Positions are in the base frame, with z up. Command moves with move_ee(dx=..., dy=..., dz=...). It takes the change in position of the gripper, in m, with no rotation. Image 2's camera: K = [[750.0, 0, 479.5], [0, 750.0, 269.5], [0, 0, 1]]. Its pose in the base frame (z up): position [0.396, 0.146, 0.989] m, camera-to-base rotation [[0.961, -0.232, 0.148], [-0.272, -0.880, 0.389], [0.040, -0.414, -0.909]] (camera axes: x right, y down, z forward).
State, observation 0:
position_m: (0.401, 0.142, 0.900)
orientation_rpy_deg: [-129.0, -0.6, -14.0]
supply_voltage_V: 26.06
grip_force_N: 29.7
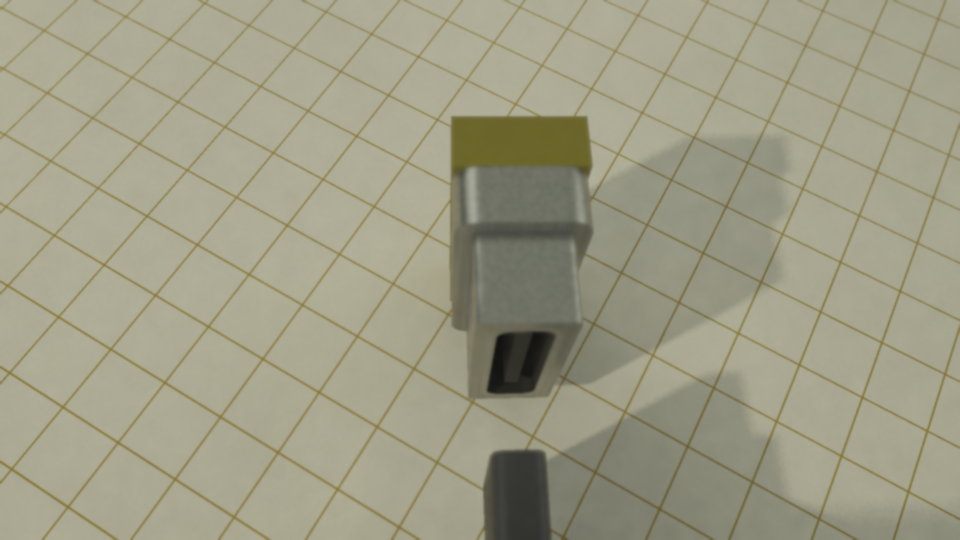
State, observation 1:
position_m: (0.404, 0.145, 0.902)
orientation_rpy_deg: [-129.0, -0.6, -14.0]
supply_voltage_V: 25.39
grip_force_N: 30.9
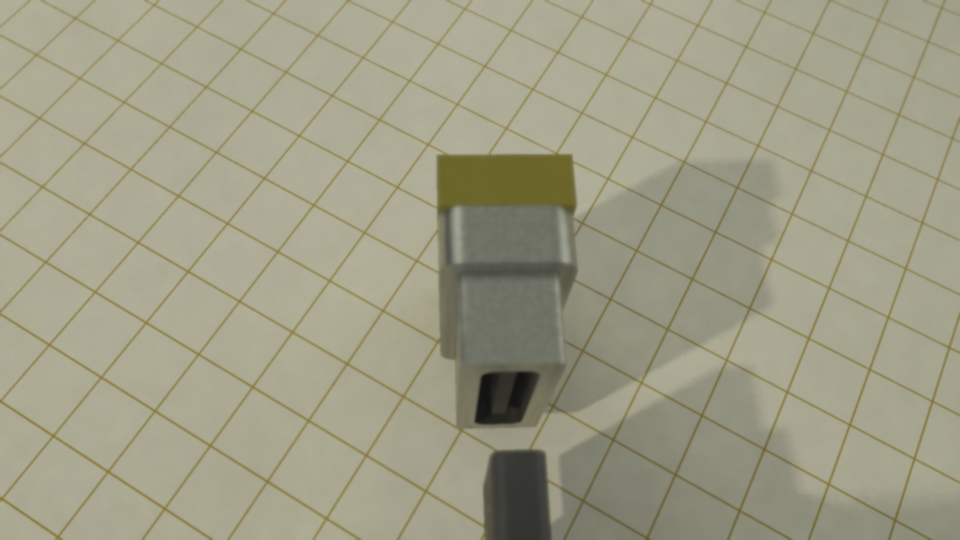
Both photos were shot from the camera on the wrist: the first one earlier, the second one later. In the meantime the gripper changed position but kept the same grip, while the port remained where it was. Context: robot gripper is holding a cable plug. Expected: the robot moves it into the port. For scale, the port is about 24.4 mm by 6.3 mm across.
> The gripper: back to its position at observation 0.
move_ee(dx=-0.003, dy=-0.003, dz=-0.002)

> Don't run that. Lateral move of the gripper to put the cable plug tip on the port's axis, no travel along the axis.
move_ee(dx=0.000, dy=0.000, dz=-0.001)
